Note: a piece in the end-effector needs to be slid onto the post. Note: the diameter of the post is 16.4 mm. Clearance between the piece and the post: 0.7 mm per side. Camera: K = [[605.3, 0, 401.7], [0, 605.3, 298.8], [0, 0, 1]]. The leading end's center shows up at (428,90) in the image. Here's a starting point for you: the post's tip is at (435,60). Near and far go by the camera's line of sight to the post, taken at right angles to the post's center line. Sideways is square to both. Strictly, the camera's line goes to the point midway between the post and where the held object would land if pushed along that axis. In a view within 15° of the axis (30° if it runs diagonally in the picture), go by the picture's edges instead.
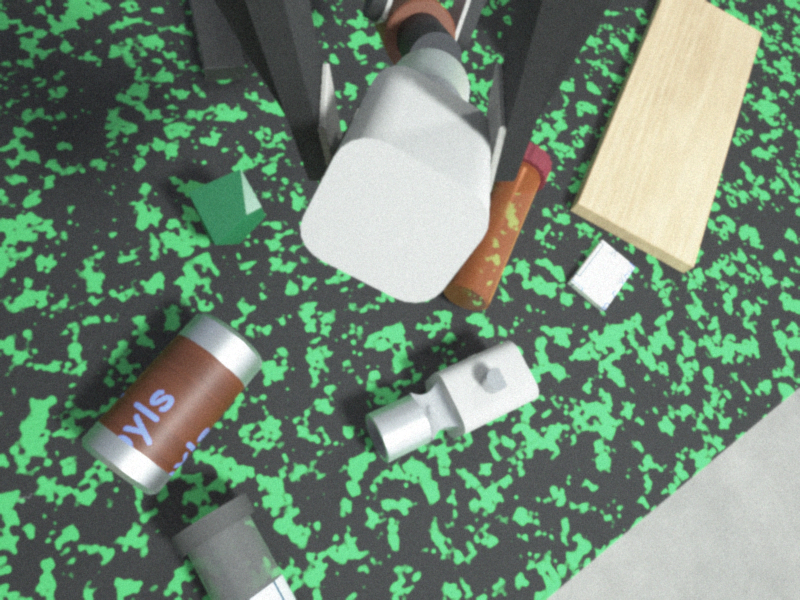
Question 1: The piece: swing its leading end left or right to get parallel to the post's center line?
Left
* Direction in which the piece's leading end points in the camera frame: [0.12, -0.61, 0.79]
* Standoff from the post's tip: 26 mm
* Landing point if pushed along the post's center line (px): (413,62)
